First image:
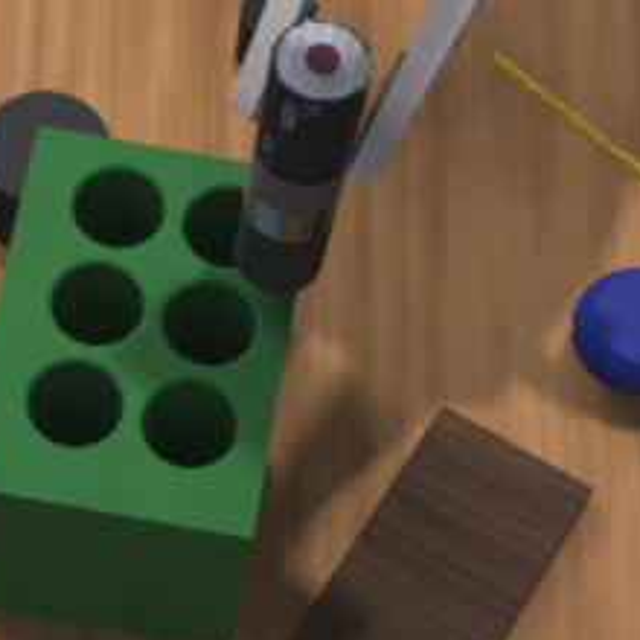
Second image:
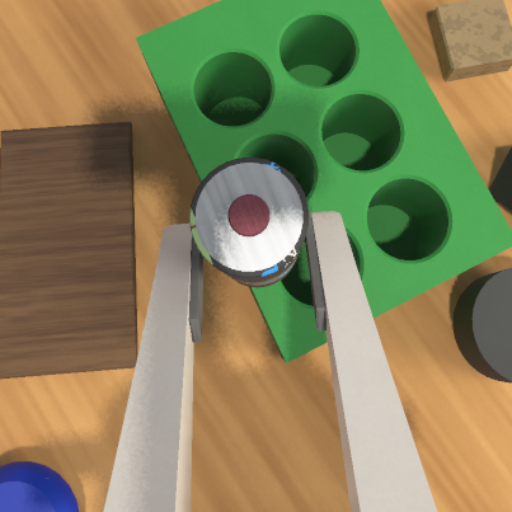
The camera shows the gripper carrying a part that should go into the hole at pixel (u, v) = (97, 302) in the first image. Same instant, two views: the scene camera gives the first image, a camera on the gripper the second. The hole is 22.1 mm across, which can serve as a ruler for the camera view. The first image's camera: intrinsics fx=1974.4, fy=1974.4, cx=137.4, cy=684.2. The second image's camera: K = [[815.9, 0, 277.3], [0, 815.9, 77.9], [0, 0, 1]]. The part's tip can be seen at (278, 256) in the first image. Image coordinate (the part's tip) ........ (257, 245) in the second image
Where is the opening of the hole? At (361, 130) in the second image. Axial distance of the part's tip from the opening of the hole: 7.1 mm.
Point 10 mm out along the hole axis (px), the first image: (98, 280)
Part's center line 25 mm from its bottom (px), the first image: (292, 193)
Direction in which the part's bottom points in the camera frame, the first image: [-0.06, 0.36, 0.93]
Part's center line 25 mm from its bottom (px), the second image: (255, 237)
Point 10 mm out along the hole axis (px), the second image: (365, 121)
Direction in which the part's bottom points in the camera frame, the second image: [0.00, 0.27, 0.96]
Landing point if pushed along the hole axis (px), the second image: (257, 248)
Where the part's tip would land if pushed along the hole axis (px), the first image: (275, 272)
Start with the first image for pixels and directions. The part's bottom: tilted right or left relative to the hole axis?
Left
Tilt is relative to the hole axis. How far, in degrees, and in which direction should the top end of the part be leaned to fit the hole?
1.7° to the left
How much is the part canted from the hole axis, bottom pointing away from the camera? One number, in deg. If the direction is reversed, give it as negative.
-1.5
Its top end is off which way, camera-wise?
Away from the camera.
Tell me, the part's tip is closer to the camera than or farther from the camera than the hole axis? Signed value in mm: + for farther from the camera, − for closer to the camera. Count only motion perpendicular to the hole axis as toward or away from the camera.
12.8
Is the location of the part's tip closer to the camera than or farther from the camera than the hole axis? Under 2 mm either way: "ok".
Farther
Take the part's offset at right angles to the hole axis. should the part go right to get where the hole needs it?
no
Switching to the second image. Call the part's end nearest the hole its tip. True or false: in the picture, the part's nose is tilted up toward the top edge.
True
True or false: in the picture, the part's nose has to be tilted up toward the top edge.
False
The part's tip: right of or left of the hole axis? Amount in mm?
28.6 mm left
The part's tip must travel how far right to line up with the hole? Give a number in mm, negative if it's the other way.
28.6
